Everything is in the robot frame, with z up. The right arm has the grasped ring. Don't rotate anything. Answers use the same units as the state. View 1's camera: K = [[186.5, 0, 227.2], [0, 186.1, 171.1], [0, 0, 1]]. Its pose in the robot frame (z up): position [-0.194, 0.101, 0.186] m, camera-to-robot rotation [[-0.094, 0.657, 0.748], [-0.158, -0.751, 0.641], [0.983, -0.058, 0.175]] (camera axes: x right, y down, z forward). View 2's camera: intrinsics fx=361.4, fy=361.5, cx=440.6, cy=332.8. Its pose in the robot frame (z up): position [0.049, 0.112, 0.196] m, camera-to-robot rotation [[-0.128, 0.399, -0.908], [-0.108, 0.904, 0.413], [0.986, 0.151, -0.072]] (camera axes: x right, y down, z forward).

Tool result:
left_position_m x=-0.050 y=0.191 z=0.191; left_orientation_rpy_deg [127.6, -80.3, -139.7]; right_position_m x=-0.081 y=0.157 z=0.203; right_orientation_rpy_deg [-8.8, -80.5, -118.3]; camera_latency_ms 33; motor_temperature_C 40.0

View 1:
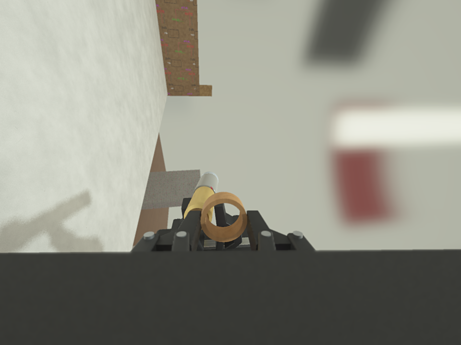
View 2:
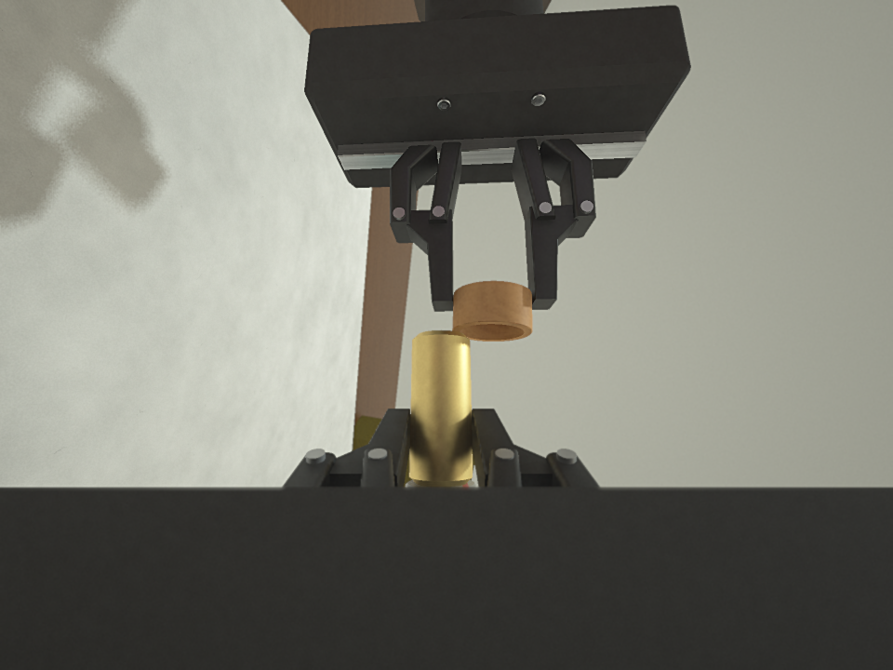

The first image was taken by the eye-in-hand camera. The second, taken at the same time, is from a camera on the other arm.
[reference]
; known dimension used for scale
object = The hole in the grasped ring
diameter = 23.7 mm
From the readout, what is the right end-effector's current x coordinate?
-0.081 m
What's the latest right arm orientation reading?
[-8.8, -80.5, -118.3]
